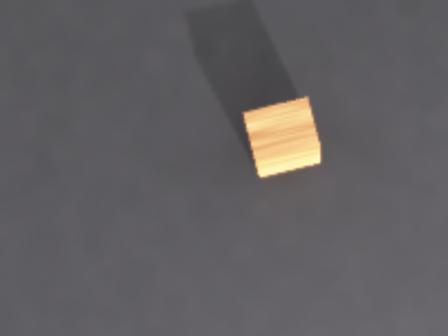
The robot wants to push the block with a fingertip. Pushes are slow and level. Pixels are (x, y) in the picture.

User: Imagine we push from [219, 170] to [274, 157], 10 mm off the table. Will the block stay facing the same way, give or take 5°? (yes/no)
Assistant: no
